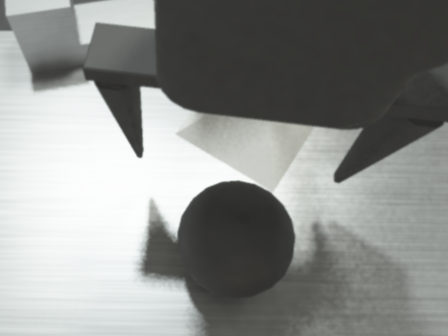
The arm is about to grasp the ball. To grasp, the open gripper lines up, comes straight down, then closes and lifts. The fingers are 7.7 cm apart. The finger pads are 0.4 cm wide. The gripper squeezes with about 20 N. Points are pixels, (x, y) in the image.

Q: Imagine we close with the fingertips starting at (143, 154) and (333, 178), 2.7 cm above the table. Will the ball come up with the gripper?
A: No.
